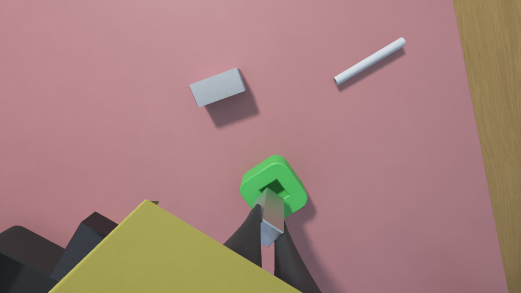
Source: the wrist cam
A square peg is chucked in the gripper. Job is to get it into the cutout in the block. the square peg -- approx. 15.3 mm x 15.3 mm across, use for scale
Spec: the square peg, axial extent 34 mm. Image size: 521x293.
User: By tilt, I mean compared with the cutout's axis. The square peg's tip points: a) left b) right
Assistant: b

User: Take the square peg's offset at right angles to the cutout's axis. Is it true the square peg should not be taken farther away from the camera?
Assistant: Yes

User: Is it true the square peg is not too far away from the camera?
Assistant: No

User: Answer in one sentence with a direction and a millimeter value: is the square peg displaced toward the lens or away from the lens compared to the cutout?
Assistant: It is displaced 2.2 mm away from the lens.

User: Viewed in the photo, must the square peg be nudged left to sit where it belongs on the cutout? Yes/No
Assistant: No

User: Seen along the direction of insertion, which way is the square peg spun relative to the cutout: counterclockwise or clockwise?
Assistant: It's spun counterclockwise.

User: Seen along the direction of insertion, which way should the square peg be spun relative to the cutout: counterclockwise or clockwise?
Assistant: It should be spun clockwise.

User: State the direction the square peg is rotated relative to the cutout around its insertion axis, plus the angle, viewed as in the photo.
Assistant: counterclockwise, 18.0°

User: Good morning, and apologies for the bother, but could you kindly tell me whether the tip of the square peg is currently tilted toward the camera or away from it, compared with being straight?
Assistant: Toward

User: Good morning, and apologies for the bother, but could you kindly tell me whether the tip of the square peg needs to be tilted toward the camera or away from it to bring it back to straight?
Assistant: Away
